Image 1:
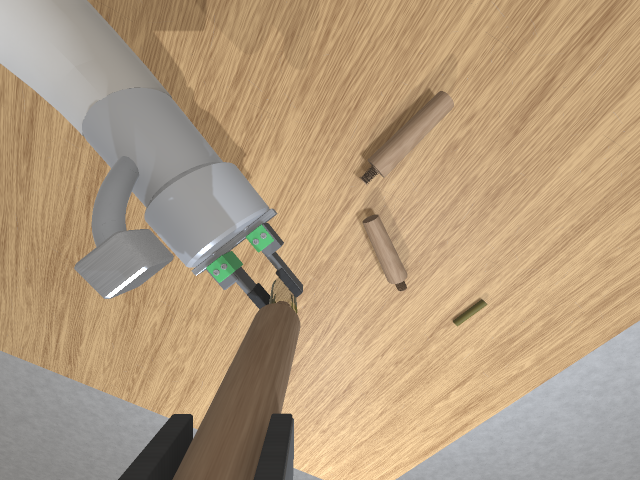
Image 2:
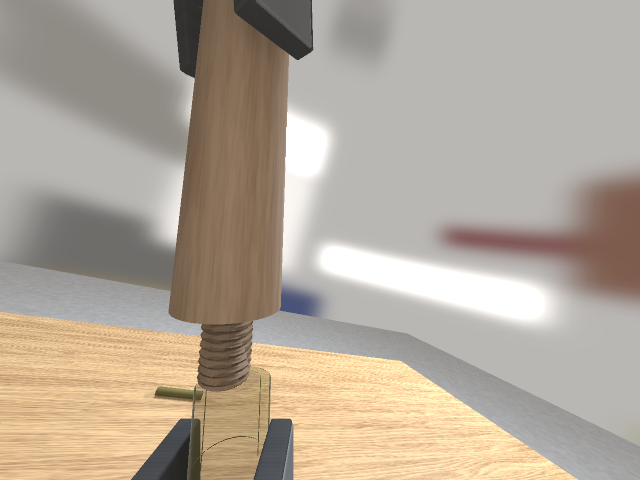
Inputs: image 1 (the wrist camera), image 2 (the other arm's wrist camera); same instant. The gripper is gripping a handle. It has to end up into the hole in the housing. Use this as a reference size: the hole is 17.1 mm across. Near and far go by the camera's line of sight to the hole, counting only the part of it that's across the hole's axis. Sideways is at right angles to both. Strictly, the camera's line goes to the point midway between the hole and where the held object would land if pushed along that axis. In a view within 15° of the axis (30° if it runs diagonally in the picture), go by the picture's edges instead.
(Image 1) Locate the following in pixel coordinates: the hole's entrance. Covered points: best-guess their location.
(282, 312)
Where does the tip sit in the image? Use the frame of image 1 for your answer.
(282, 309)
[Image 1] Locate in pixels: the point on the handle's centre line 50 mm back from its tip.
(267, 350)
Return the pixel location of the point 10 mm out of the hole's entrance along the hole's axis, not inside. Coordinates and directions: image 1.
(282, 319)
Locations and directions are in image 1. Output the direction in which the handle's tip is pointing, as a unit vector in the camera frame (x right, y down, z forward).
[-0.01, -0.17, 0.99]
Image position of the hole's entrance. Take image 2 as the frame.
(234, 380)
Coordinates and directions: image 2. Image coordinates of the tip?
(224, 376)
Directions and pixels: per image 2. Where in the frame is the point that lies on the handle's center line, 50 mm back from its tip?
(235, 222)
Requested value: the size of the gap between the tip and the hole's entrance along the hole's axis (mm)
2.3 mm
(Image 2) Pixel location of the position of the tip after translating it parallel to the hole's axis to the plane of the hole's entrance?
(224, 384)
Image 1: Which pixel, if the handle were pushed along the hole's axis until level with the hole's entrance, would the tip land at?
(282, 308)
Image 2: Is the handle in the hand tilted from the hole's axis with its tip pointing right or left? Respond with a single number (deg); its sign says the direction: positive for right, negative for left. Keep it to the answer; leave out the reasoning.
-0.8
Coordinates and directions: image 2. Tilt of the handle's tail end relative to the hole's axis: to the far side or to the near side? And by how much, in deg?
near side, 8.8 degrees
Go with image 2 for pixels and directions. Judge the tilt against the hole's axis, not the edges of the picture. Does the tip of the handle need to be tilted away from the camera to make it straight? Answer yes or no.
no
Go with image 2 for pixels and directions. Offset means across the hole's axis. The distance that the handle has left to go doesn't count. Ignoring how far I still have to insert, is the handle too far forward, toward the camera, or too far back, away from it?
It's too far forward.
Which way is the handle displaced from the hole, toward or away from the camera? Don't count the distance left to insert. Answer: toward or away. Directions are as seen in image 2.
toward
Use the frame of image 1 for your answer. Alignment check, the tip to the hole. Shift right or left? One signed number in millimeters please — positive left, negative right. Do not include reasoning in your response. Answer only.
-0.3
